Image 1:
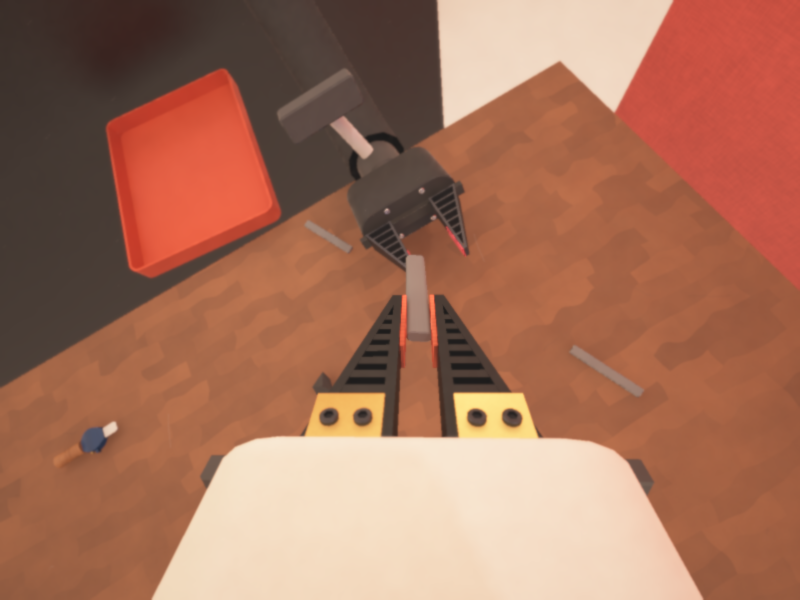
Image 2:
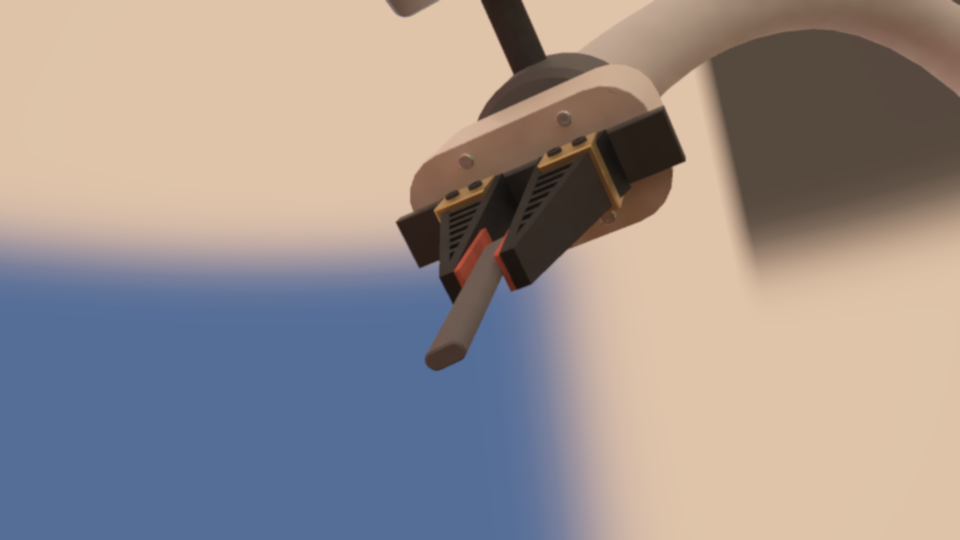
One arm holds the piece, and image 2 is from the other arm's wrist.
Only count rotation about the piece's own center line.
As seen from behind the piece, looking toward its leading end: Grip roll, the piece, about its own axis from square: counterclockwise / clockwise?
clockwise

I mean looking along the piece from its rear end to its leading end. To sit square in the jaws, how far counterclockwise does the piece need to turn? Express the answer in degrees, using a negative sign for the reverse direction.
+5

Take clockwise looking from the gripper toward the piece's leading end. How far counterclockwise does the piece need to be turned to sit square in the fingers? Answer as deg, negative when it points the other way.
+5

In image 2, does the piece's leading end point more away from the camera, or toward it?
toward
